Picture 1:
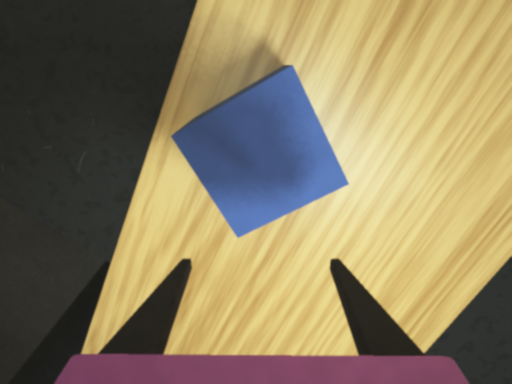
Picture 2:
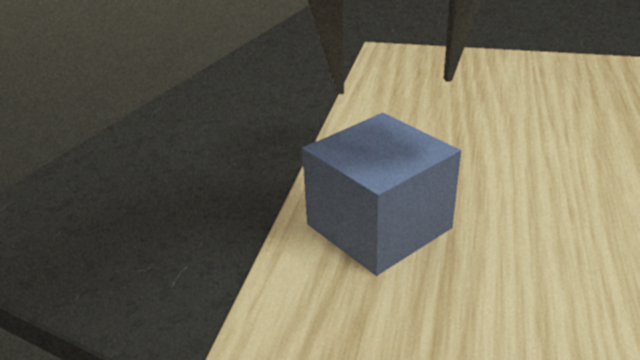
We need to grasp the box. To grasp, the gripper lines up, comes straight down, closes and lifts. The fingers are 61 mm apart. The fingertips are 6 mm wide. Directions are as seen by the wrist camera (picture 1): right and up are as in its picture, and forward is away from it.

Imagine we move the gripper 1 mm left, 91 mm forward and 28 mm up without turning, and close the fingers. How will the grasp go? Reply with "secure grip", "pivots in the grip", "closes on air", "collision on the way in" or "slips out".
slips out

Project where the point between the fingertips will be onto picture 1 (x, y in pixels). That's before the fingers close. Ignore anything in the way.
(256, 197)

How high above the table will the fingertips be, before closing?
32 mm

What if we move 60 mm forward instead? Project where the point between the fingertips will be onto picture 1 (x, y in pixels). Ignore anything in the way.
(259, 241)

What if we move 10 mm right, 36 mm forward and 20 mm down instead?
(276, 285)

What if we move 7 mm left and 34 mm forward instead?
(246, 249)

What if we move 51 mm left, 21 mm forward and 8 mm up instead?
(159, 237)
